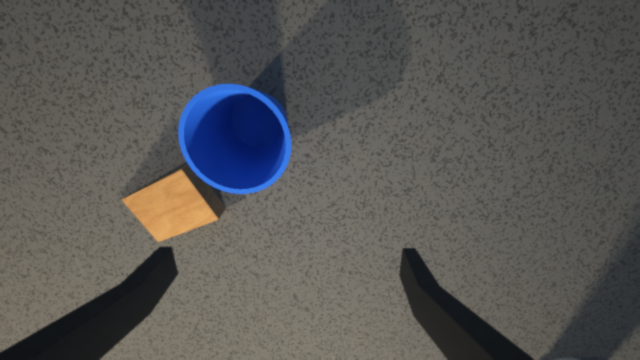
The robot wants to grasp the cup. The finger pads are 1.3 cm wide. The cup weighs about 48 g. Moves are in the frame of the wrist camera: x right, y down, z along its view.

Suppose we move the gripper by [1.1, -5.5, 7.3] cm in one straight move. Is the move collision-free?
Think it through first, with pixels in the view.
Path of the gripper's tip: [287, 261] to [317, 143]
Height above the table: 16.0 cm to 7.2 cm
Nothing is in the way.
Answer: Yes.

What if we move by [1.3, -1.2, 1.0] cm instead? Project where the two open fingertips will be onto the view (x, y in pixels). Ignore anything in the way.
[216, 225] and [424, 226]

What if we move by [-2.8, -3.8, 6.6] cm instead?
[184, 169] and [324, 169]
